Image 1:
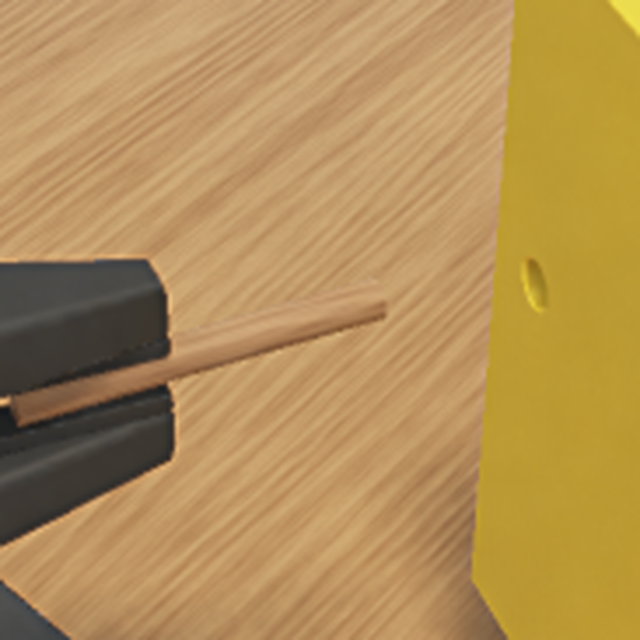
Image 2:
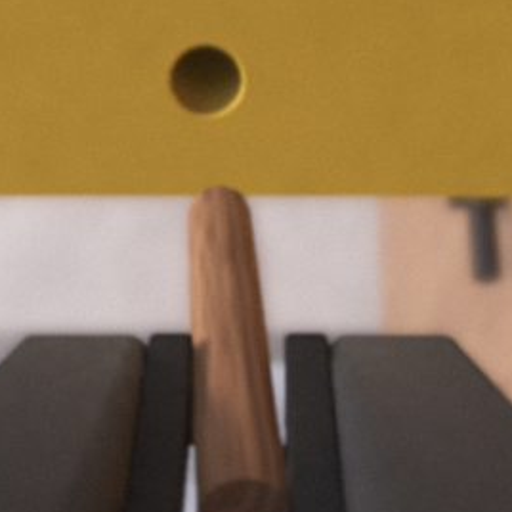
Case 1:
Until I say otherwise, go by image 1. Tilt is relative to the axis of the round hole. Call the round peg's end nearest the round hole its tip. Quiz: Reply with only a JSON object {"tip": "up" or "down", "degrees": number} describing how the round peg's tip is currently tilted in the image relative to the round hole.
{"tip": "up", "degrees": 2.2}

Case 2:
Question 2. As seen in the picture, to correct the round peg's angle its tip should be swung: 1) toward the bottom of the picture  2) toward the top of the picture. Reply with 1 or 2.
1

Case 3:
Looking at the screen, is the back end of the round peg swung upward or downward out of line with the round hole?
downward

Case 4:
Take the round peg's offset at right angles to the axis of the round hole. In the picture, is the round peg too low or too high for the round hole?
It's too high in the picture.

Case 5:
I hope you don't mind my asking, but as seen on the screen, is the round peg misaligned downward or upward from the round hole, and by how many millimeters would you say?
Upward, 2.5 mm

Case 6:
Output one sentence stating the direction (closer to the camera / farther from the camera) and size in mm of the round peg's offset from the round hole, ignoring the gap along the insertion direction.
The round peg is 4.6 mm farther from the camera.

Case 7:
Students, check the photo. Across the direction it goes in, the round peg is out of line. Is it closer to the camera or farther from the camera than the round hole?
Farther

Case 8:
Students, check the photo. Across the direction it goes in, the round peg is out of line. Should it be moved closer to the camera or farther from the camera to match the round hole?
Closer

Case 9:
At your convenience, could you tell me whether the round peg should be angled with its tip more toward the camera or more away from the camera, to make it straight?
Away

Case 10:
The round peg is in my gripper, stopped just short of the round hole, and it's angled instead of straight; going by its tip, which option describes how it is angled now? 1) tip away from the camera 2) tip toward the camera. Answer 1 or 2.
2
